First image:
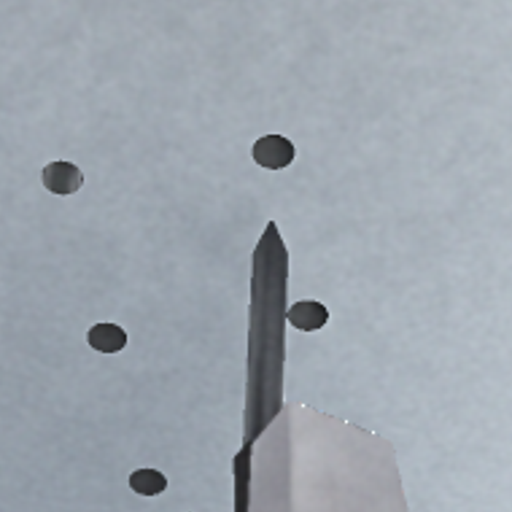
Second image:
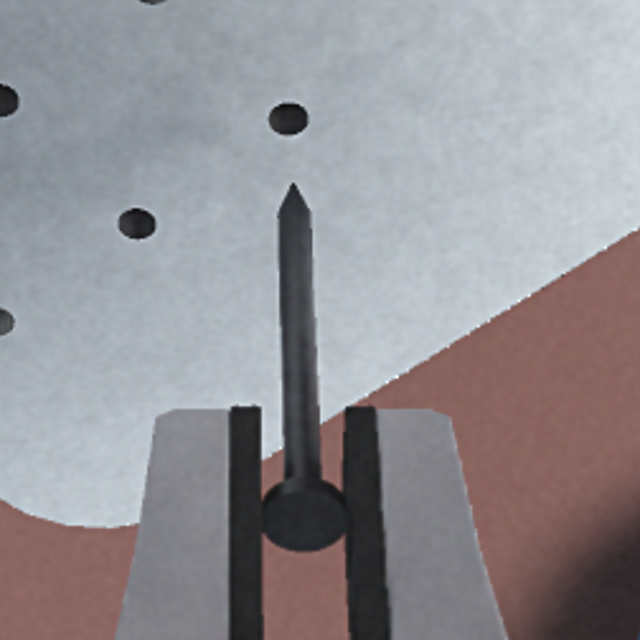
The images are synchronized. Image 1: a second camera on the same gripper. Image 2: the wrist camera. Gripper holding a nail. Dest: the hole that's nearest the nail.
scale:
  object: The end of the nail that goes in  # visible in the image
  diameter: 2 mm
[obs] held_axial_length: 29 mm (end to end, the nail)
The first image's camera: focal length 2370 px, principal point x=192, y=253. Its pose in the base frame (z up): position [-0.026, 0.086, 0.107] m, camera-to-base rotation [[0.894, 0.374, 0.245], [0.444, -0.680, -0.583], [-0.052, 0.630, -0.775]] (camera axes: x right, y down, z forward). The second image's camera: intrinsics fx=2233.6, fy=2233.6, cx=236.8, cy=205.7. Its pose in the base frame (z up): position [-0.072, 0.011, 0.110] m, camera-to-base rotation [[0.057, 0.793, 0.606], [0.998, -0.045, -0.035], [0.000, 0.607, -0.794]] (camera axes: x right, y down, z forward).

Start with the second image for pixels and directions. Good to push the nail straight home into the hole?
Yes. It's lined up and straight, so guide it straight in.
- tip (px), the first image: x=271, y=222
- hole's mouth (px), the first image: x=273, y=152
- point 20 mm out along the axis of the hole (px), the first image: x=263, y=375
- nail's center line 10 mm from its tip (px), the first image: x=267, y=336
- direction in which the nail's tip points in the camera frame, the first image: [0.05, -0.63, 0.77]
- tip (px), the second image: x=293, y=184
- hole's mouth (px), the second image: x=288, y=119
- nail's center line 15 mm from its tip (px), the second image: x=298, y=345
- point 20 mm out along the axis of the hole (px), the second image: x=295, y=322
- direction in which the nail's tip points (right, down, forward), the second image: [0.00, -0.61, 0.79]
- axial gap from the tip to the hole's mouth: 7.0 mm
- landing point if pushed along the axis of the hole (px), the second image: x=291, y=119
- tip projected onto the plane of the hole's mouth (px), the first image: x=274, y=150
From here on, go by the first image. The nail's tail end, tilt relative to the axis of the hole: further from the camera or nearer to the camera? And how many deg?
0°
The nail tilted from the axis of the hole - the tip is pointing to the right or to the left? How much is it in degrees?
0°
